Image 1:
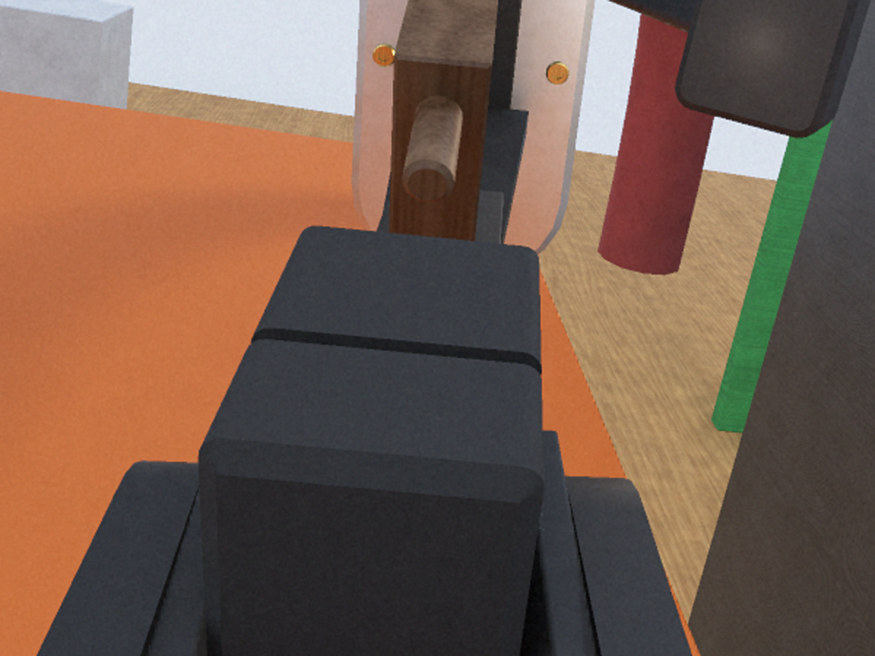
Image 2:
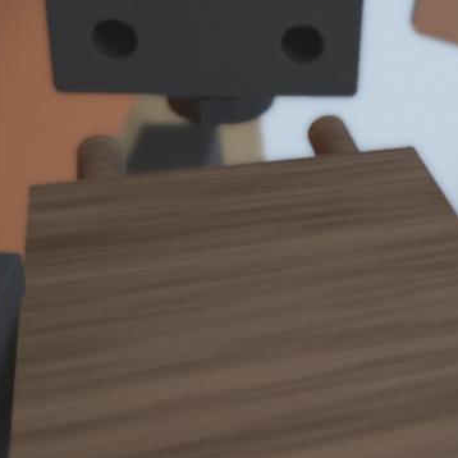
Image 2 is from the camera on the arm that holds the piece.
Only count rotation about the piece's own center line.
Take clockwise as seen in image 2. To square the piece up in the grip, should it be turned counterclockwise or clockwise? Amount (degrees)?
0 deg
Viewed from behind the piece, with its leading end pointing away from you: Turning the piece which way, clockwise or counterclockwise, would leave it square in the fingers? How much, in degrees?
0 deg
